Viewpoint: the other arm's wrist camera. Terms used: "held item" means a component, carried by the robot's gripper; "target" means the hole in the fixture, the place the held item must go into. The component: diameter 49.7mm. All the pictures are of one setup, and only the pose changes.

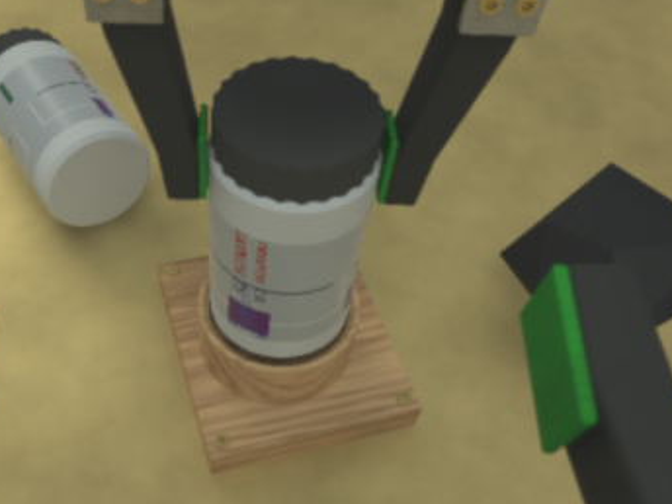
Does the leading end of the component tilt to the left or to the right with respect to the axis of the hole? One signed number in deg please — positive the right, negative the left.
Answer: 0
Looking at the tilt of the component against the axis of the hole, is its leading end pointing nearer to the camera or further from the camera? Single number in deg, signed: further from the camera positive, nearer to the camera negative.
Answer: 0
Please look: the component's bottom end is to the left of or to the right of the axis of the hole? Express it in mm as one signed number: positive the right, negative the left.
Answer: 0.0
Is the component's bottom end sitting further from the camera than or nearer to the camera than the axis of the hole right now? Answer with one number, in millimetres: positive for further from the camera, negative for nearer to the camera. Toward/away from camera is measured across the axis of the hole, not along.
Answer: 0.0

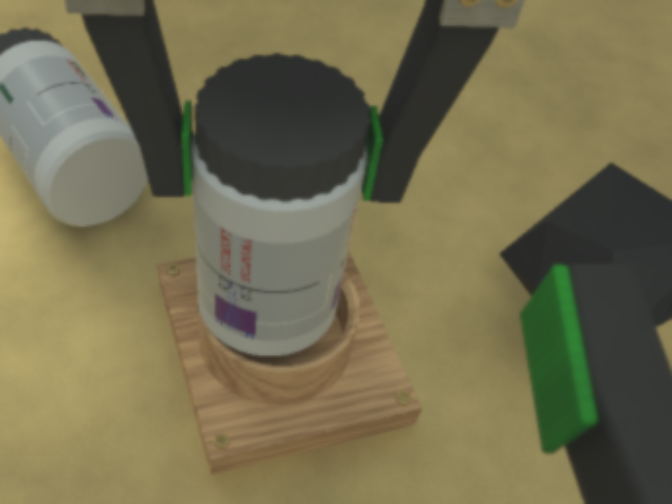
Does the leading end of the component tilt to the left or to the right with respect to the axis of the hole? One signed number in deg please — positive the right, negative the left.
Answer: 0
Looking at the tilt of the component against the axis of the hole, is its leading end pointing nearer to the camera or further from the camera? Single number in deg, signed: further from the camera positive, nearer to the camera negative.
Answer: 0
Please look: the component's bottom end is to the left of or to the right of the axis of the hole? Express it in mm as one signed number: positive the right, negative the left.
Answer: -4.3
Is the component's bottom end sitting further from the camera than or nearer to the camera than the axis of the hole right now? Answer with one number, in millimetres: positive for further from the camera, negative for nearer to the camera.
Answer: -0.5

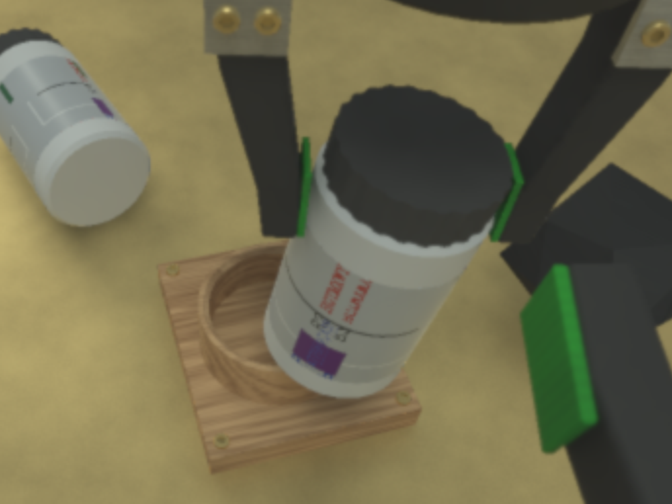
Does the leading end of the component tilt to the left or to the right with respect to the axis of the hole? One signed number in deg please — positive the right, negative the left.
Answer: -8
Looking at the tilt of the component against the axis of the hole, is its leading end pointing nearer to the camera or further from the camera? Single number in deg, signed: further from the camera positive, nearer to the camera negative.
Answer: -2
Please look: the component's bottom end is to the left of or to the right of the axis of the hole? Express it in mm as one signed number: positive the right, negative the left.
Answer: 20.8
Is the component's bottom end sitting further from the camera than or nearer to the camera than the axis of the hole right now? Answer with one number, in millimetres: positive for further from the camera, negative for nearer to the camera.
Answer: -15.9
